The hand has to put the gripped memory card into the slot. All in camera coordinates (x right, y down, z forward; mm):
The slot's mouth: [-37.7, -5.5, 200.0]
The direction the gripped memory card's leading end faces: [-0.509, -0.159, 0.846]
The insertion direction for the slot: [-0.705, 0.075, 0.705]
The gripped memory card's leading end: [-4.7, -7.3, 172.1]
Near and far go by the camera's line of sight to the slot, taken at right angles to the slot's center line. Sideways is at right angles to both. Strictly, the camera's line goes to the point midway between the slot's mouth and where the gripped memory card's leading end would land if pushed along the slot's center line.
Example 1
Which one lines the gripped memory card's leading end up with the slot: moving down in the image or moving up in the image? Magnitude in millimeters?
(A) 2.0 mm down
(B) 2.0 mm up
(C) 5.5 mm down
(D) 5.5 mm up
B

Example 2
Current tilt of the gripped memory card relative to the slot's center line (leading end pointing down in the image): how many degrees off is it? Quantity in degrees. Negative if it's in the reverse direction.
-11

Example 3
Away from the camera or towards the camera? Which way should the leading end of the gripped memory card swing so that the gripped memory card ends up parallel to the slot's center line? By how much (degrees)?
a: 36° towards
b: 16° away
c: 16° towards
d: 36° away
c

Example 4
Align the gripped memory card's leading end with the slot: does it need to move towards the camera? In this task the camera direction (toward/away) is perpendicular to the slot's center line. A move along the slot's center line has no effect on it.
yes
